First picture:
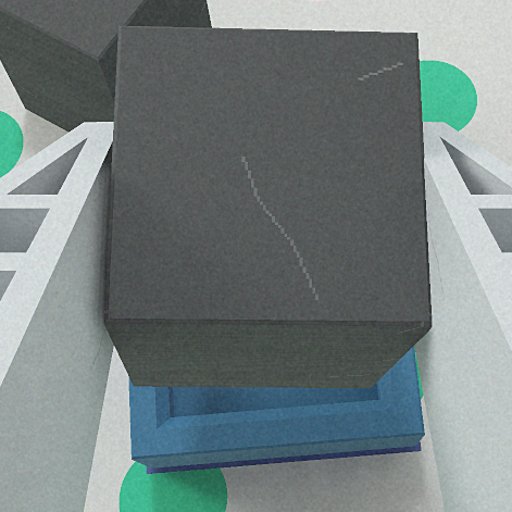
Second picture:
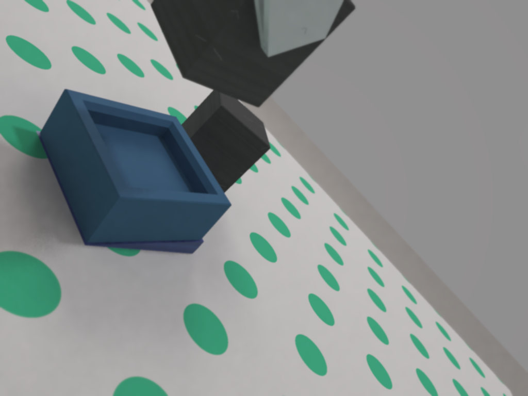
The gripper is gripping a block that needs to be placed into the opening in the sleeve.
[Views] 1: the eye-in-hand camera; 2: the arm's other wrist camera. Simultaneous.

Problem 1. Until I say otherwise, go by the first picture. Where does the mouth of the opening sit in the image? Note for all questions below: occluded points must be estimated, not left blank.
(266, 302)
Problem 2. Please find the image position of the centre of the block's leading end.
(253, 273)
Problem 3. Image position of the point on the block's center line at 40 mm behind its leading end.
(269, 170)
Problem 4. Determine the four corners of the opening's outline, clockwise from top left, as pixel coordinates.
(158, 214), (358, 195), (380, 398), (168, 416)
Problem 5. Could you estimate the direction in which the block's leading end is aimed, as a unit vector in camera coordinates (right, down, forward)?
[-0.05, 0.32, 0.95]
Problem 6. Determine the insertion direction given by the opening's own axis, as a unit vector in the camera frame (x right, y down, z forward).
[0.06, 0.32, 0.95]
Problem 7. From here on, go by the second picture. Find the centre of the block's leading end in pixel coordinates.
(205, 58)
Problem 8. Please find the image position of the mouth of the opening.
(153, 149)
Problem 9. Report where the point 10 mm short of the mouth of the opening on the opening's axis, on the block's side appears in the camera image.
(168, 128)
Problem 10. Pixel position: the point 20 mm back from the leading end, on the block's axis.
(248, 7)
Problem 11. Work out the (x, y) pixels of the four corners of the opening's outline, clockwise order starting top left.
(89, 105), (171, 124), (211, 190), (129, 182)
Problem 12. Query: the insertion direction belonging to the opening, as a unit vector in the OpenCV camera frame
[-0.61, 0.66, 0.43]
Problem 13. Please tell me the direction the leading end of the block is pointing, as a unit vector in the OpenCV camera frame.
[-0.66, 0.58, 0.48]
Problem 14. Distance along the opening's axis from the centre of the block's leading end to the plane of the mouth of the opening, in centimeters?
3.77 cm
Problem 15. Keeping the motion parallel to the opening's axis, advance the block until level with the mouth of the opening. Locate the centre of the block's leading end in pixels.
(142, 147)
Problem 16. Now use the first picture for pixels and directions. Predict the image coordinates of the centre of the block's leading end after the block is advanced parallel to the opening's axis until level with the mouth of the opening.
(268, 328)
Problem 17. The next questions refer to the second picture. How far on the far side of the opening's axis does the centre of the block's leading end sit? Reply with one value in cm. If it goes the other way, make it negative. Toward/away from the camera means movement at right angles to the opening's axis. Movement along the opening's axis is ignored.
-0.33
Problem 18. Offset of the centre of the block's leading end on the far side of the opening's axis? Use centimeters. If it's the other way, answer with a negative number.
-0.33
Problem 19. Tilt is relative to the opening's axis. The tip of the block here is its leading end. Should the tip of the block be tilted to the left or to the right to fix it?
The tip should be tilted to the right.
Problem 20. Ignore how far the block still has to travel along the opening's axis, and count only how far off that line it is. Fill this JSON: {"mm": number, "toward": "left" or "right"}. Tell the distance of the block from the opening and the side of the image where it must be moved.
{"mm": 3.1, "toward": "right"}
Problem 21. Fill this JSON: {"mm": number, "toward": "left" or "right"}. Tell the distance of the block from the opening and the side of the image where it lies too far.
{"mm": 3.1, "toward": "left"}
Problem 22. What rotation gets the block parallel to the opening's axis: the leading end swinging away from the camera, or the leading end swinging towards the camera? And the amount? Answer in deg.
Towards, 5 deg
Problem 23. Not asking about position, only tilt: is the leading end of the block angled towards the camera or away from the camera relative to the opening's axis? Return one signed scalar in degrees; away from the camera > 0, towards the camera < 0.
5
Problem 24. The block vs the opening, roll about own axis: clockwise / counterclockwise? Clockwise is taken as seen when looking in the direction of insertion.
Clockwise
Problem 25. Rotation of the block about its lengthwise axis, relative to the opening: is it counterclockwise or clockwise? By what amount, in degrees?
Clockwise, 4 deg
